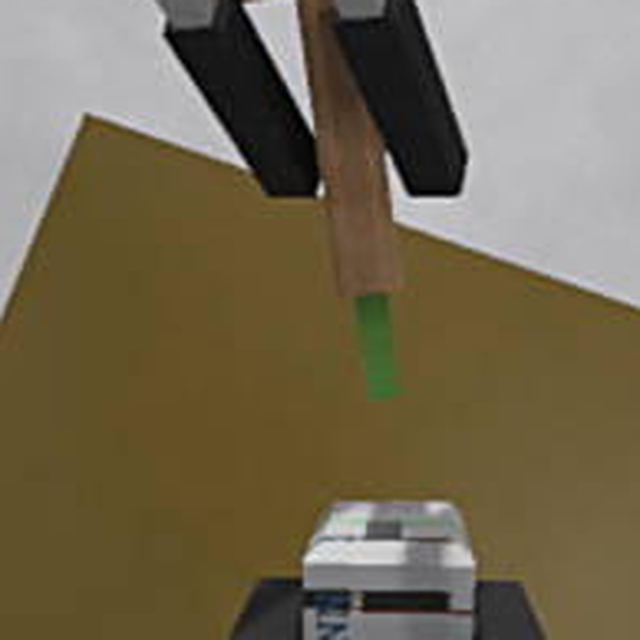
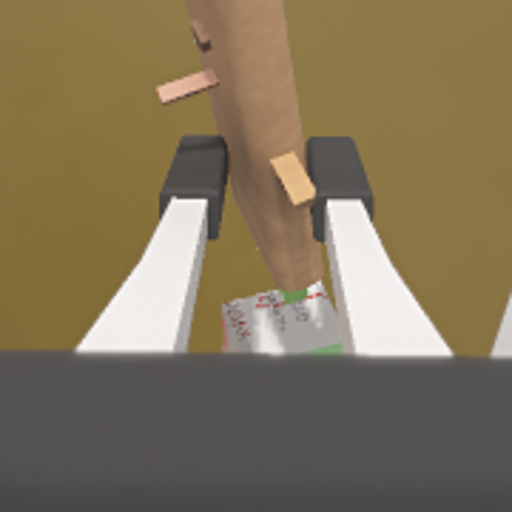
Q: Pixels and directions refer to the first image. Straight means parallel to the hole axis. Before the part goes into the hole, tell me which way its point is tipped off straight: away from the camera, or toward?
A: Away

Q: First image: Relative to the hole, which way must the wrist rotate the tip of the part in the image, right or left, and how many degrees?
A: Left, 9 degrees

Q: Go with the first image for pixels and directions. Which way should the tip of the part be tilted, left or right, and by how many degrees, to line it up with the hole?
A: Left, 9 degrees

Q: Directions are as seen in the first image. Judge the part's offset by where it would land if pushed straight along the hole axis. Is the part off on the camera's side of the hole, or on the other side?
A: the other side
